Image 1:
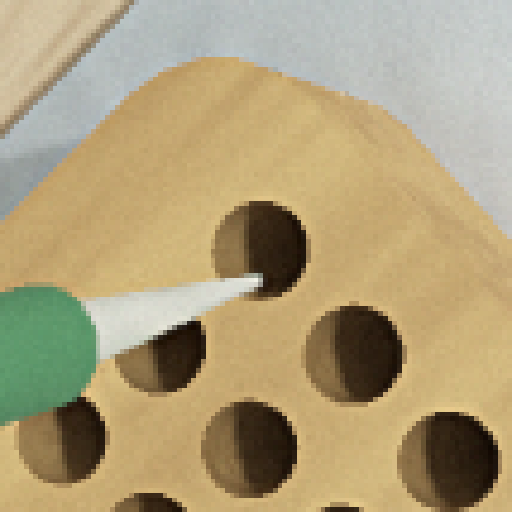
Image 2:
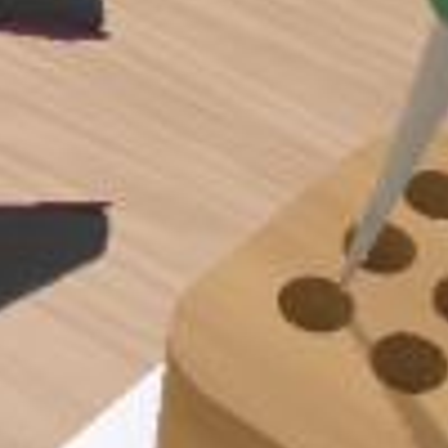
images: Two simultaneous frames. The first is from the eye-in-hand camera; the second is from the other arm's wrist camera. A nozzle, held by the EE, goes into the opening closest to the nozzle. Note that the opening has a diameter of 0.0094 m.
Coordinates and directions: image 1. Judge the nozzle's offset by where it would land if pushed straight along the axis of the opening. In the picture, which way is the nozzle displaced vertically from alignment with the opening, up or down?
Down

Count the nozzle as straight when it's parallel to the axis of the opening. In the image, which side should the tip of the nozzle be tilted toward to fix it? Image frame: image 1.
Left

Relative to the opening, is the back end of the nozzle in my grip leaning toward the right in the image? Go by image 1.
No

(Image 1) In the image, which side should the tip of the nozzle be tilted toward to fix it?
Left

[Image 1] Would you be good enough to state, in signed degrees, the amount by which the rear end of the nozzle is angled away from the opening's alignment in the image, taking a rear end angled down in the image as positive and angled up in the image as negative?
+6°

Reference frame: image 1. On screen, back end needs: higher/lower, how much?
Higher, 6°

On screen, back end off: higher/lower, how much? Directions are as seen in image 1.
Lower, 6°
